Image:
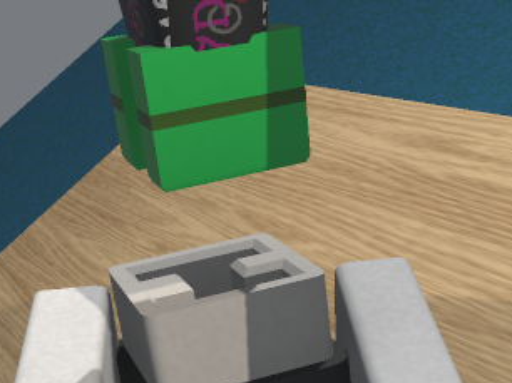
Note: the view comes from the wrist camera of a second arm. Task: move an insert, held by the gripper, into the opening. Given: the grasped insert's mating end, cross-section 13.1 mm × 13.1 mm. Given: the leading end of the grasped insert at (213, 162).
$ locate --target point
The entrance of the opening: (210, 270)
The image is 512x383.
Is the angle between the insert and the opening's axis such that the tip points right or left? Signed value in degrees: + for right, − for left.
-1
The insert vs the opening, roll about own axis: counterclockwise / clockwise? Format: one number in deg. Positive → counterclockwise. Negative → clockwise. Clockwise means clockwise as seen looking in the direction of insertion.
+2
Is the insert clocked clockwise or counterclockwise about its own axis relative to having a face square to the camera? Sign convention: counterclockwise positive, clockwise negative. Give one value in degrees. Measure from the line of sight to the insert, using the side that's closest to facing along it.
+17
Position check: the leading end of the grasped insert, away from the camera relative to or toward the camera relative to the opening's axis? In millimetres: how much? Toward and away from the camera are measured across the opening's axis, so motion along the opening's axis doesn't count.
7.3 mm toward
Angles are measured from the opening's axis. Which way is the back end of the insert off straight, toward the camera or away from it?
Toward the camera, by 3°.
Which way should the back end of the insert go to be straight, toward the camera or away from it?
Away from the camera, by 3°.
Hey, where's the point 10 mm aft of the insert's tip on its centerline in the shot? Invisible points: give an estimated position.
(196, 42)
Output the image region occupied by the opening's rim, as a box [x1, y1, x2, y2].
[135, 244, 293, 301]
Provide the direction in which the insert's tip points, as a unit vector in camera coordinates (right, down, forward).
[0.11, 0.87, 0.48]
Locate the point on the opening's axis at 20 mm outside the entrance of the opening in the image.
(177, 62)
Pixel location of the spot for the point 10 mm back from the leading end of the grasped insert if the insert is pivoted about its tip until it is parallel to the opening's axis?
(194, 42)
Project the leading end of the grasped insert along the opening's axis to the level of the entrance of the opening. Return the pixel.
(232, 290)
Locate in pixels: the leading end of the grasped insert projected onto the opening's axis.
(191, 150)
